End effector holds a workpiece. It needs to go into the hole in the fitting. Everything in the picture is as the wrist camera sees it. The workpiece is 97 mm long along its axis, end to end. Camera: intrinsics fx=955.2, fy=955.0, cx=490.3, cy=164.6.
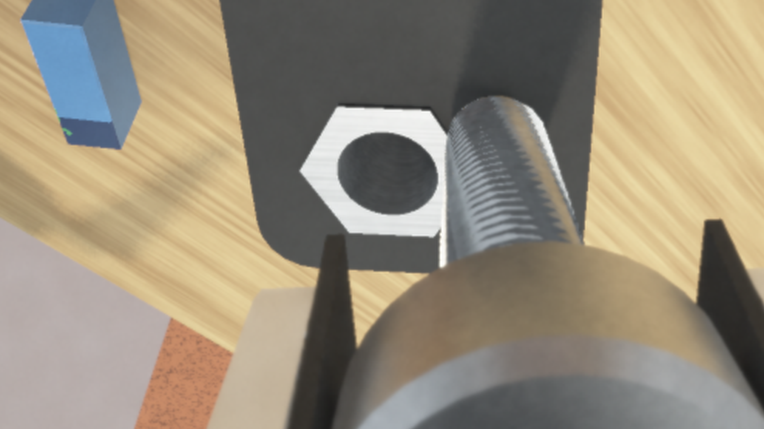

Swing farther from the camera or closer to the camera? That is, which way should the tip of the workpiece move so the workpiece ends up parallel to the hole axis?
closer
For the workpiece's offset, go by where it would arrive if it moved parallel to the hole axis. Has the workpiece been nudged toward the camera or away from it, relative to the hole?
Toward it
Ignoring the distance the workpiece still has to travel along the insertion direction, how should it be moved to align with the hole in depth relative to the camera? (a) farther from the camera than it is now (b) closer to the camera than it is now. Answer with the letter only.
a
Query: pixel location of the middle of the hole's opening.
(387, 174)
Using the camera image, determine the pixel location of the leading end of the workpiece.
(495, 142)
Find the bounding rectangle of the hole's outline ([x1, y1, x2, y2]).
[336, 132, 438, 215]
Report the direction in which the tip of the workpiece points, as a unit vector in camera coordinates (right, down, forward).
[-0.04, -0.29, 0.96]
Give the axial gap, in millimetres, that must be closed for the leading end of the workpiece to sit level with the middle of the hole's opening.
4 mm
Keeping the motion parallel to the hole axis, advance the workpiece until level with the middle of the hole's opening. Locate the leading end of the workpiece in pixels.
(497, 129)
